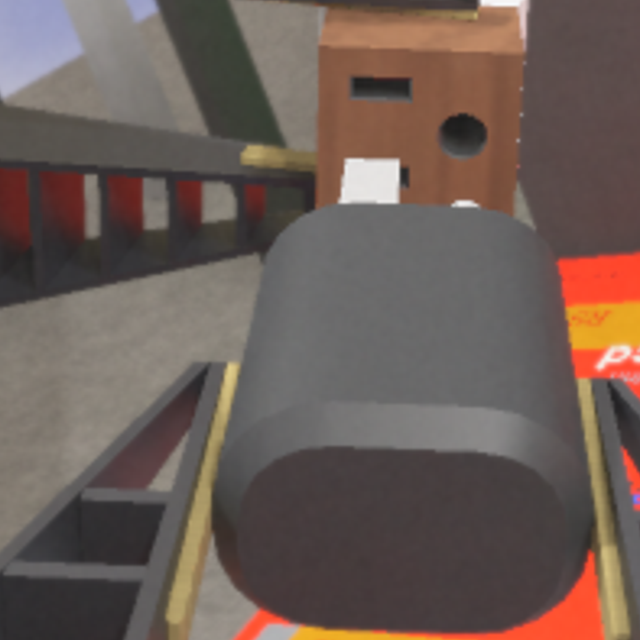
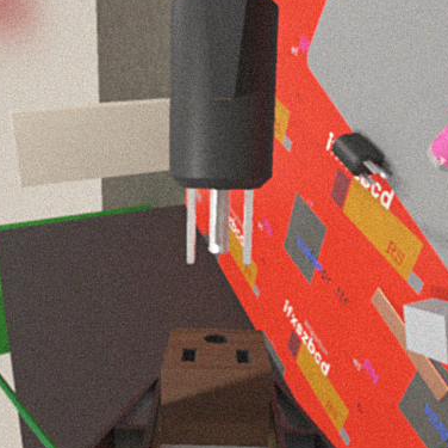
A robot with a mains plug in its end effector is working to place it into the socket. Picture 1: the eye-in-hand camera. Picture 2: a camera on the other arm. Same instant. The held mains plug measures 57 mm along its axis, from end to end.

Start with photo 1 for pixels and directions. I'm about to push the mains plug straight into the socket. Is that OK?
Yes. It's lined up and straight, so push it straight in.
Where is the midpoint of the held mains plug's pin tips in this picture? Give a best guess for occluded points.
(414, 214)
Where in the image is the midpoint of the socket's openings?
(418, 134)
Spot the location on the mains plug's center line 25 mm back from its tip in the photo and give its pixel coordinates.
(410, 329)
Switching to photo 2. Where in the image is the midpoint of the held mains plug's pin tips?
(218, 257)
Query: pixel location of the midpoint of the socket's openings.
(216, 347)
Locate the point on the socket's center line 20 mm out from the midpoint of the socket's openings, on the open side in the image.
(218, 267)
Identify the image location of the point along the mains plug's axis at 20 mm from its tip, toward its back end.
(220, 172)
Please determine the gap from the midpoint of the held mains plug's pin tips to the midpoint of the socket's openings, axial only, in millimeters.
22.4
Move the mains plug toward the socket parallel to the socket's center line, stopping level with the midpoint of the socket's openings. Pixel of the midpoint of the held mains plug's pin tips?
(216, 347)
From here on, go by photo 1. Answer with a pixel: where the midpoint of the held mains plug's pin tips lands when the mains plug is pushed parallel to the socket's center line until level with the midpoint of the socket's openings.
(418, 134)
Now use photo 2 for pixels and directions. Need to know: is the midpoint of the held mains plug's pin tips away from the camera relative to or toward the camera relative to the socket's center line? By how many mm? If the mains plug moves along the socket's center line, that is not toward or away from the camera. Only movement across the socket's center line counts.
0.0 mm
